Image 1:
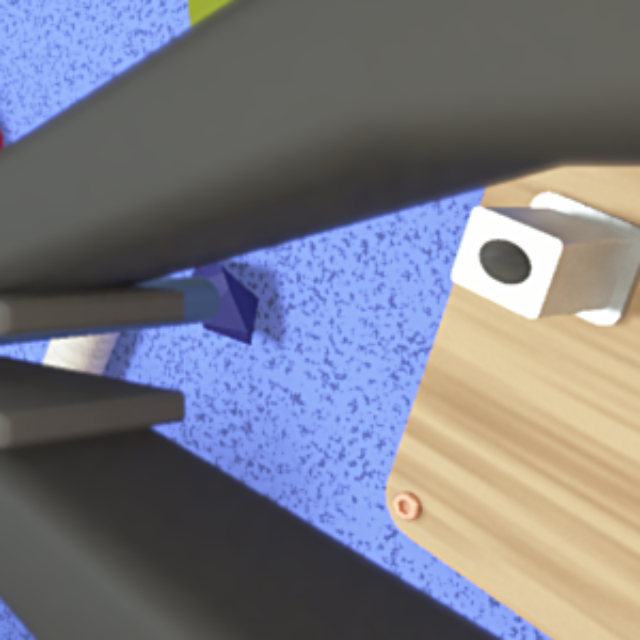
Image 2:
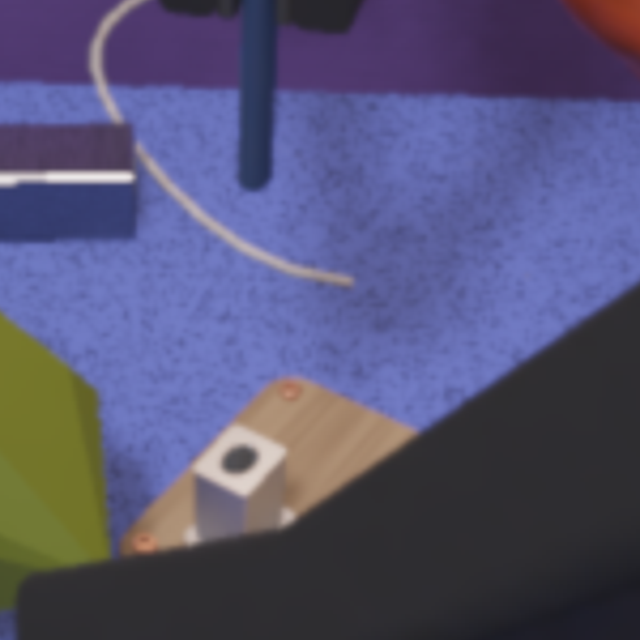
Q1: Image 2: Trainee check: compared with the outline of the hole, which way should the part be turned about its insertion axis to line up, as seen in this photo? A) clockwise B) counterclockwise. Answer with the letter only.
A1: A
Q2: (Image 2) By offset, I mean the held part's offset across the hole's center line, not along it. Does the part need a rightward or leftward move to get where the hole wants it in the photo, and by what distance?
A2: Leftward, 2.3 mm
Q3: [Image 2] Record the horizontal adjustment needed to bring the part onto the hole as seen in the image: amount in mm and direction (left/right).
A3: 2.3 mm left
